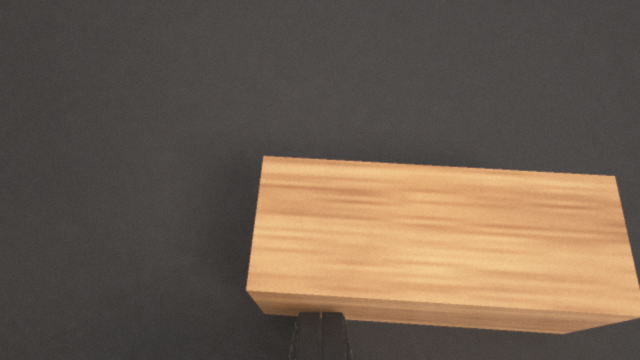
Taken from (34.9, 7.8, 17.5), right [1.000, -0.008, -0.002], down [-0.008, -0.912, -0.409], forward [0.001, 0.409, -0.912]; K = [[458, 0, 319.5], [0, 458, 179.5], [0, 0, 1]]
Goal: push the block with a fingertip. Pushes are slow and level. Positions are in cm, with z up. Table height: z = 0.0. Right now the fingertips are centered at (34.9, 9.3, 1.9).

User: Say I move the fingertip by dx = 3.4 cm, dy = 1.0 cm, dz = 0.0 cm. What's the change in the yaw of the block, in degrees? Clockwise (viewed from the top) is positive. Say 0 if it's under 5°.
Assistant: 0
